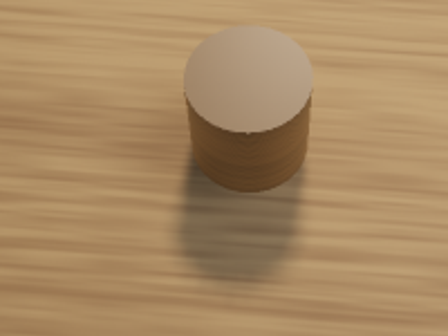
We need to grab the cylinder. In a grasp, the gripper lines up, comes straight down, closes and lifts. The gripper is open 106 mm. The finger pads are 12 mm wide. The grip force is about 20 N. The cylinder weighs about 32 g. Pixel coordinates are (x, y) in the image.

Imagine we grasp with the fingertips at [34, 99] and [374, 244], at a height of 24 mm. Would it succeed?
No
